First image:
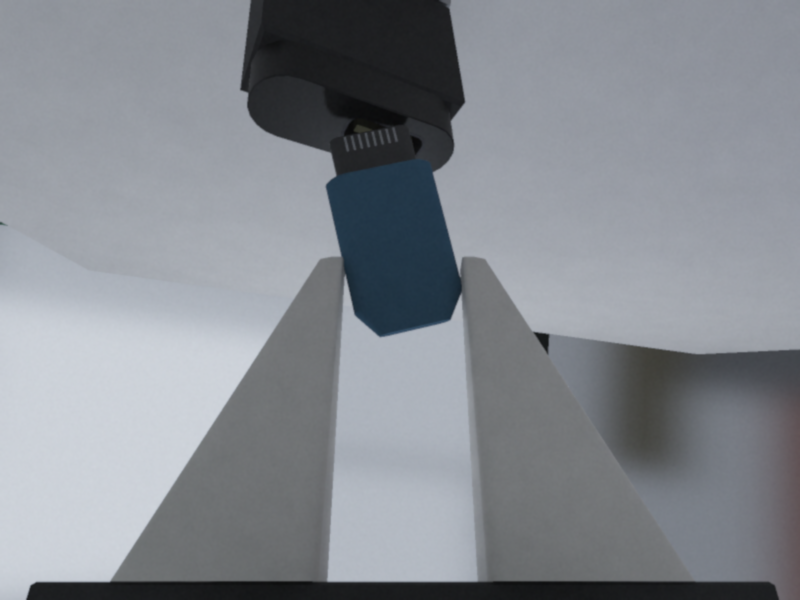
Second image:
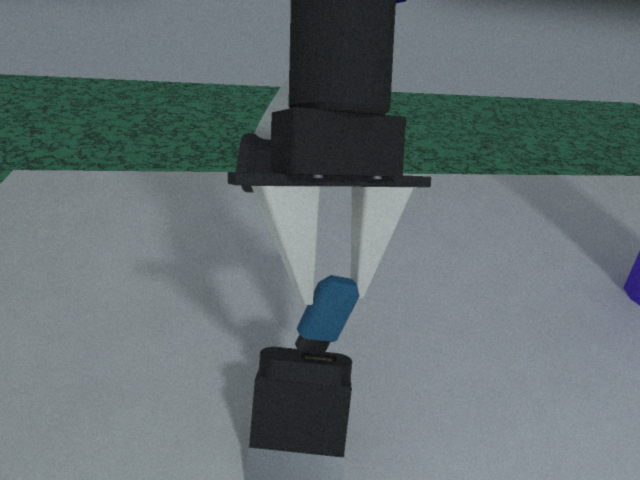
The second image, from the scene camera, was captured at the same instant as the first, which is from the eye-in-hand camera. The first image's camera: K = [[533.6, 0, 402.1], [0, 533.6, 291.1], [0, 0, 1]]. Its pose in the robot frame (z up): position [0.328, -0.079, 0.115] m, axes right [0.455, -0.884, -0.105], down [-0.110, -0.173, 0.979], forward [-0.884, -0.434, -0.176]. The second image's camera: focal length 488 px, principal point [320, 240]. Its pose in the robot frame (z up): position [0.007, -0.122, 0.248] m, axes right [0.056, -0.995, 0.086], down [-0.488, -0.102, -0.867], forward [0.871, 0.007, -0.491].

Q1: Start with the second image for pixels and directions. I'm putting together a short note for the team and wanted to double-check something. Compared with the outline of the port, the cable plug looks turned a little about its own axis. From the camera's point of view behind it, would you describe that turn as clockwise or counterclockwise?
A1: Counterclockwise
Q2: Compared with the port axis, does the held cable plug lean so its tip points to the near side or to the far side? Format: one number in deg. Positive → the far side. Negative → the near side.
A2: +12.3
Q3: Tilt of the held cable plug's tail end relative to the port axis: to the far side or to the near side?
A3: Near side
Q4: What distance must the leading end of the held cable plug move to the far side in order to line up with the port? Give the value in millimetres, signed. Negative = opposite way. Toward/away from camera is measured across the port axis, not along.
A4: -2
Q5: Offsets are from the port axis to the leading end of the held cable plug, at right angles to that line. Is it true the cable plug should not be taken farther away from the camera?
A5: Yes
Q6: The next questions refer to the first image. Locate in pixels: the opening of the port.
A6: [383, 139]
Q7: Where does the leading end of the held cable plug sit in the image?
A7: [368, 137]
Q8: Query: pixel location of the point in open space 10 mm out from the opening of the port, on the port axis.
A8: [385, 170]
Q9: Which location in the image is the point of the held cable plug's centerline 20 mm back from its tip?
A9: [388, 217]
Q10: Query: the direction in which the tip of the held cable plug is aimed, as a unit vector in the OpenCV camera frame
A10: [-0.23, -0.96, 0.16]
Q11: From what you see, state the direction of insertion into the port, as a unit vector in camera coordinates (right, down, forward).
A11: [-0.06, -0.88, 0.48]
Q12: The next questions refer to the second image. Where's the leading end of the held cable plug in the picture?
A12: [310, 348]
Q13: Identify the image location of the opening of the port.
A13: [318, 356]
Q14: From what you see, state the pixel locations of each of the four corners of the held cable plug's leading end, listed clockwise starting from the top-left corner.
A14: [293, 342], [322, 345], [326, 353], [297, 351]
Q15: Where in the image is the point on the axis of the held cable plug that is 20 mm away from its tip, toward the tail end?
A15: [324, 319]
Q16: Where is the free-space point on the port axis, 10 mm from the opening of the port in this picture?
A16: [320, 340]
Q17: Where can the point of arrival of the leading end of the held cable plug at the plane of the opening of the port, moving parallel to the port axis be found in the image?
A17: [309, 354]
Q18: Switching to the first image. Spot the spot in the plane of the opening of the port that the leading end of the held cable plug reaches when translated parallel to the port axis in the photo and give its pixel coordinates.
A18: [368, 126]
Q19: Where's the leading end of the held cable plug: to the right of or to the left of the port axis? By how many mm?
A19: 4 mm left
